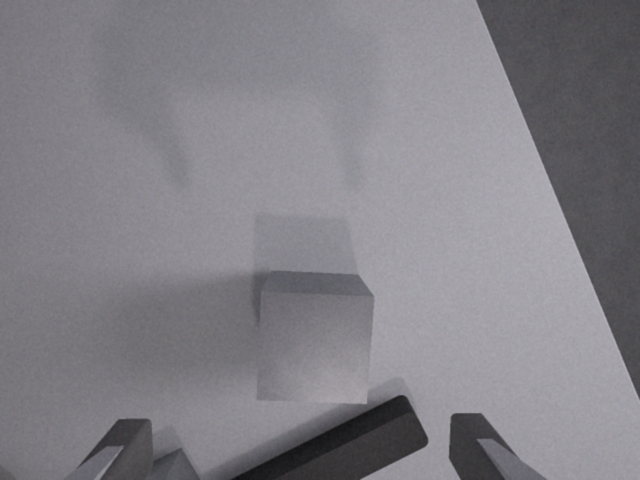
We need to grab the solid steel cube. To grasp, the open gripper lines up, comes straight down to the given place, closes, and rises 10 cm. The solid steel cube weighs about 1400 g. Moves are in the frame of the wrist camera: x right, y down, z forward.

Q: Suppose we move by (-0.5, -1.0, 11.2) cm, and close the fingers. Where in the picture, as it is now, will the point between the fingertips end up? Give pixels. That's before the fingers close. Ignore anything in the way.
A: (302, 325)

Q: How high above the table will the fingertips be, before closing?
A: 2.1 cm

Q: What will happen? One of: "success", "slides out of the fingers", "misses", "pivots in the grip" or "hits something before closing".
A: success

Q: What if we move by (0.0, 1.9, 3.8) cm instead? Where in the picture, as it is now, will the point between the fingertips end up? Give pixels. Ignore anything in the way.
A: (307, 436)
